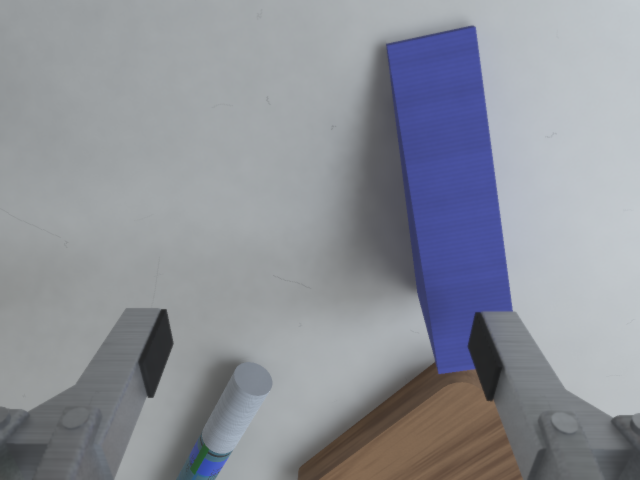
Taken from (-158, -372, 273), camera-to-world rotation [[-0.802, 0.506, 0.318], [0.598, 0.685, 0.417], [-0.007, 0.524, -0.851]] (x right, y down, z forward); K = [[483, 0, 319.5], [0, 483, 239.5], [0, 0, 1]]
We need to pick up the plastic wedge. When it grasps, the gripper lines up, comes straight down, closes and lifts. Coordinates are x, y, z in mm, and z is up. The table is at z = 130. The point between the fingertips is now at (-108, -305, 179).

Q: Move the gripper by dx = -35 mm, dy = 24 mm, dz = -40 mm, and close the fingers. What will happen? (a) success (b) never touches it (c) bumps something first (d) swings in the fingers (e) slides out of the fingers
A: a

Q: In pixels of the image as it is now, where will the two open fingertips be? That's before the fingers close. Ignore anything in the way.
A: (332, 240) and (570, 242)

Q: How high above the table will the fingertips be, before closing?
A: 9 mm

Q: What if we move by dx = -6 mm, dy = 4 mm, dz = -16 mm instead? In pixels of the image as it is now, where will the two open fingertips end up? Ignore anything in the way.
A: (210, 287) and (481, 289)

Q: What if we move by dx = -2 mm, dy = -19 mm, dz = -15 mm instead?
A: (140, 241) and (430, 244)
